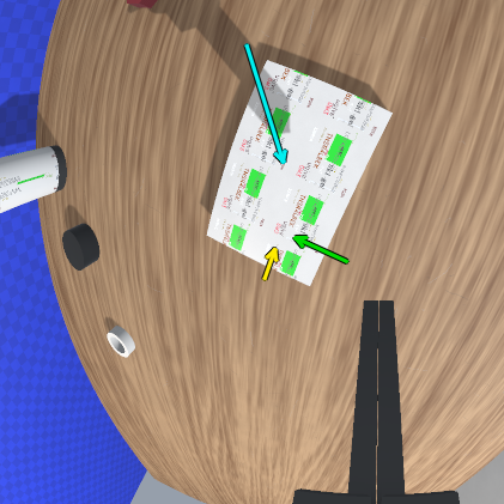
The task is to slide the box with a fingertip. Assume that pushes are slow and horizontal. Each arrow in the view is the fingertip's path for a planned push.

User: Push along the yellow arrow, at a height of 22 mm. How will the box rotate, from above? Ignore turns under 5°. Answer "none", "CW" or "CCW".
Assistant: none
